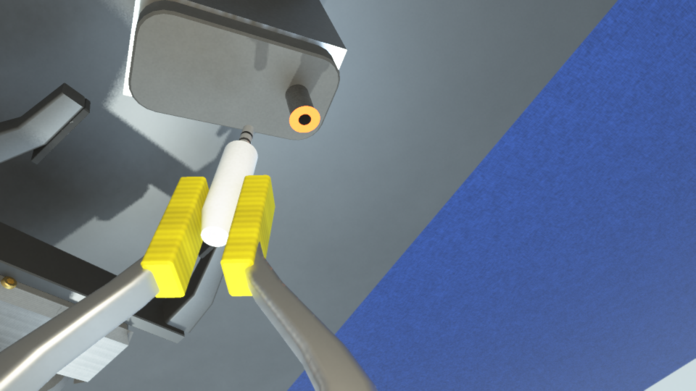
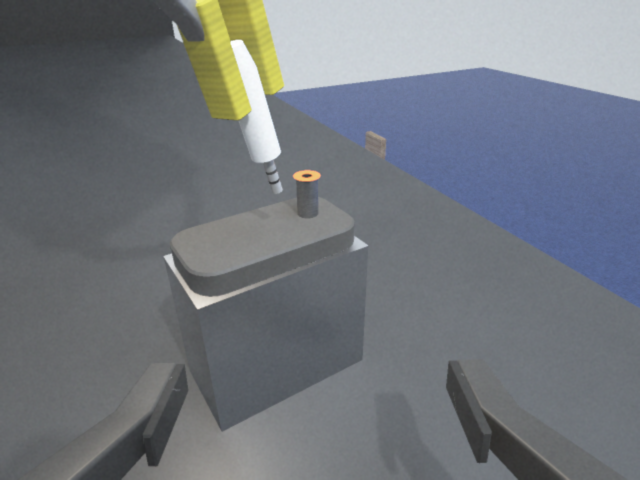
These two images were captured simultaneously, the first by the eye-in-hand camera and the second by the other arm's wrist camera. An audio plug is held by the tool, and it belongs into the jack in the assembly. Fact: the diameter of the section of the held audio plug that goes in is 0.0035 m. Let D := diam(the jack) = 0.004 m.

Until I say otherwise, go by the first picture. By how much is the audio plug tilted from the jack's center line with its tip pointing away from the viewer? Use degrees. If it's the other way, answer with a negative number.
5

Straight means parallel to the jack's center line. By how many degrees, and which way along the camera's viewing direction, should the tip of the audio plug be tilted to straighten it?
5° toward the camera

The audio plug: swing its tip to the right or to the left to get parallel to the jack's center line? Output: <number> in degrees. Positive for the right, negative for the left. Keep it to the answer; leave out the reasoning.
-13

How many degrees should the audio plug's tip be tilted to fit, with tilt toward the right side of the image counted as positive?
-13°
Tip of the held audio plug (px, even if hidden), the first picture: [248, 129]
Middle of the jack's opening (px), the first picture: [304, 119]
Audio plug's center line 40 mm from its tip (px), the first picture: [221, 216]
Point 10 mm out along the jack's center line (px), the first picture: [310, 138]
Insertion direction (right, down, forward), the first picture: [-0.24, -0.66, 0.71]
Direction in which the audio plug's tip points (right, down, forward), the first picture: [-0.01, -0.62, 0.78]
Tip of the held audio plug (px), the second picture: [277, 192]
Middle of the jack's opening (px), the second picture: [306, 175]
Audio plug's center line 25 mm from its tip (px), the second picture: [255, 121]
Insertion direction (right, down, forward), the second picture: [0.02, 0.86, 0.52]
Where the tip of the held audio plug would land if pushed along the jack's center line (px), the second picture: [277, 193]
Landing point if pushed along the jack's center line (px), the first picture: [248, 128]

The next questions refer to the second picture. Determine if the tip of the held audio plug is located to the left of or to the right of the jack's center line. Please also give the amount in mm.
Left, 10.1 mm

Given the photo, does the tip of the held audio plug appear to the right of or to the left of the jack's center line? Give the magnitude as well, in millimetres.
Left, 10.1 mm
